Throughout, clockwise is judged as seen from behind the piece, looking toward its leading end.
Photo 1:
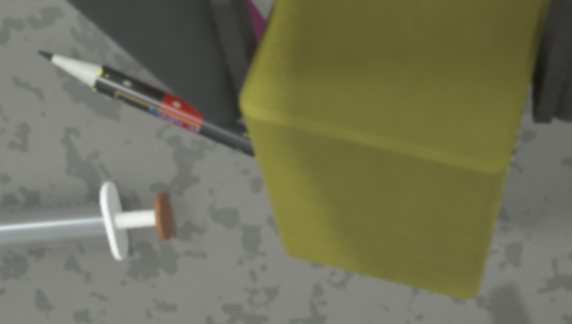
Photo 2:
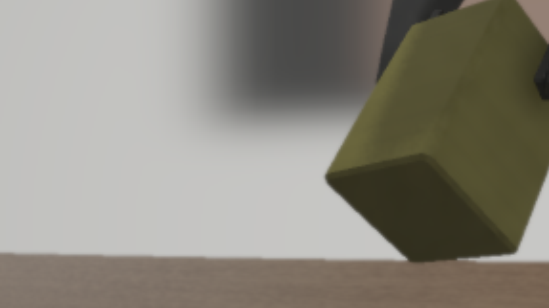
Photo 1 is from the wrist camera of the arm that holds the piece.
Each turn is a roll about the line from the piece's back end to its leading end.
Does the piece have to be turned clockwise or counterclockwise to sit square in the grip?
Counterclockwise
